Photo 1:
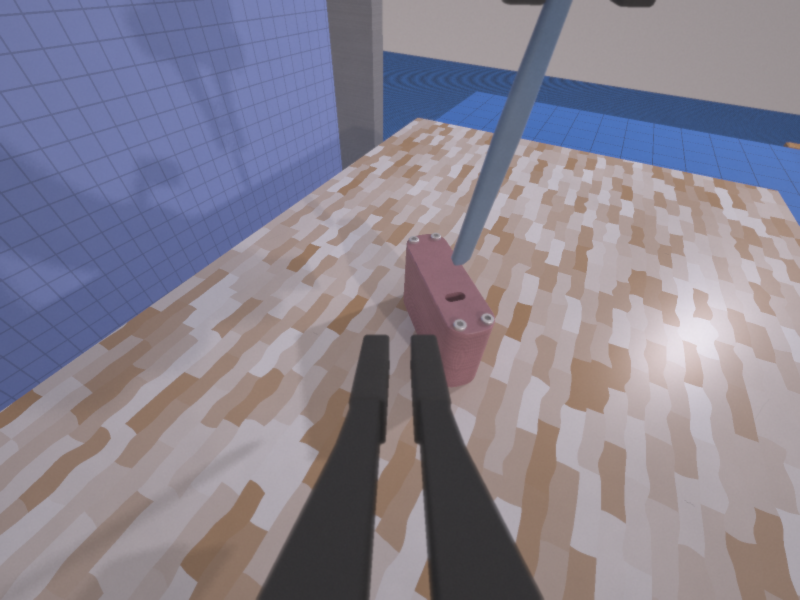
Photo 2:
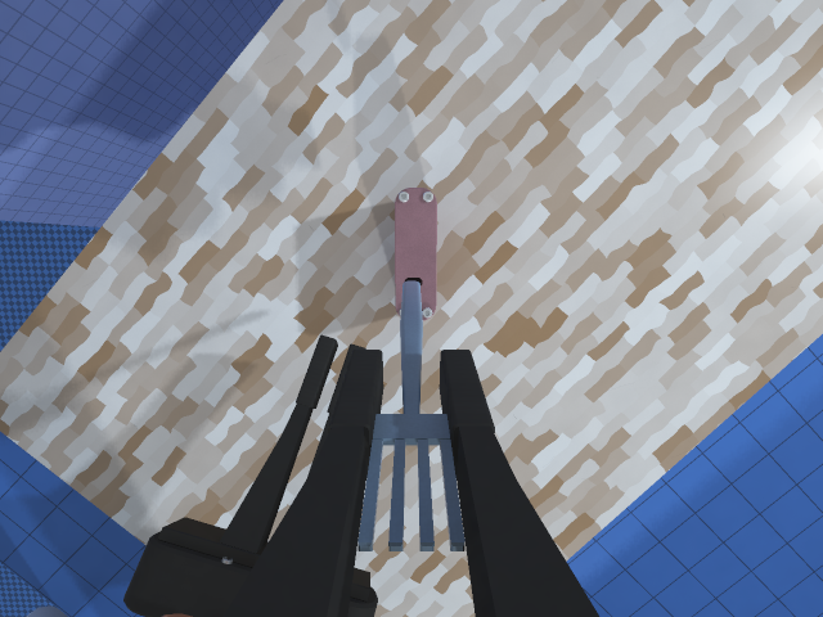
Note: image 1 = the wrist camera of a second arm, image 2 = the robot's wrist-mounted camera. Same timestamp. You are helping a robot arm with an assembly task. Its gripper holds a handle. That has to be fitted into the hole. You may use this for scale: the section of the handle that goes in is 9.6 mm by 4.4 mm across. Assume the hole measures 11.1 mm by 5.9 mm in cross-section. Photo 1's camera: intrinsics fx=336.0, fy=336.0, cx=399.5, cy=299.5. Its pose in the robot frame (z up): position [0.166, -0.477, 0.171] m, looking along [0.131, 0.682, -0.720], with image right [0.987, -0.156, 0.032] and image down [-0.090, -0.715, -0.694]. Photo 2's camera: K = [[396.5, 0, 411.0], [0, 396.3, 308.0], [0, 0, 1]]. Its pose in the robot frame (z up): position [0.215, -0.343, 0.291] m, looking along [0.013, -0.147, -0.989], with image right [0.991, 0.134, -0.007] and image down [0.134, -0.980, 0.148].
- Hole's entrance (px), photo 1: (455, 296)
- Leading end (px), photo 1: (458, 263)
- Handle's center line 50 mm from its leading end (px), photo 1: (493, 171)
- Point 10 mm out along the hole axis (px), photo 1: (458, 282)
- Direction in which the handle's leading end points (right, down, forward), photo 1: [-0.10, 0.54, 0.84]
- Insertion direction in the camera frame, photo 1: [-0.03, 0.69, 0.72]
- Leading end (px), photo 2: (411, 283)
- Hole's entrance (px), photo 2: (413, 282)
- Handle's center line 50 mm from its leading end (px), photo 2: (411, 315)
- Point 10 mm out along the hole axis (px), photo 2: (413, 283)
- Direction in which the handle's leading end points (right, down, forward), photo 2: [0.00, -0.34, 0.94]
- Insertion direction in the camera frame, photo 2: [0.01, -0.15, 0.99]
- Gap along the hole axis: 21.6 mm
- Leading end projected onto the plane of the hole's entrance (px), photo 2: (411, 280)
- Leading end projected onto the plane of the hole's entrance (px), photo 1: (452, 295)
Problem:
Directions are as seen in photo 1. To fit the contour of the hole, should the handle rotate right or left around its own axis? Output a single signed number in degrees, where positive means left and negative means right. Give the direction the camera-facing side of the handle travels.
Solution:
0
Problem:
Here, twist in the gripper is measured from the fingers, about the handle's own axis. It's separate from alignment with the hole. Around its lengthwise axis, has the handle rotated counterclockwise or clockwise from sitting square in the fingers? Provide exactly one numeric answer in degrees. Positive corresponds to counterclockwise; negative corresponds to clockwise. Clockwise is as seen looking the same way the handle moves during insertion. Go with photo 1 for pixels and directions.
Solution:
0
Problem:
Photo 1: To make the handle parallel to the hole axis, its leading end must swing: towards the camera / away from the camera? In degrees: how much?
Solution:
Towards, 10 degrees
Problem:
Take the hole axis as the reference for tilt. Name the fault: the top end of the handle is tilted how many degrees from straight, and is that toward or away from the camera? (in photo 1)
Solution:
10 degrees toward the camera
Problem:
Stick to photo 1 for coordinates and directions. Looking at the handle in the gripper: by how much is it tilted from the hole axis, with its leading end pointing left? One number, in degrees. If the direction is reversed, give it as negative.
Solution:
6
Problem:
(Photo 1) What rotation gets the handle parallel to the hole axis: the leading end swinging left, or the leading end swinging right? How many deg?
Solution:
Right, 6 degrees
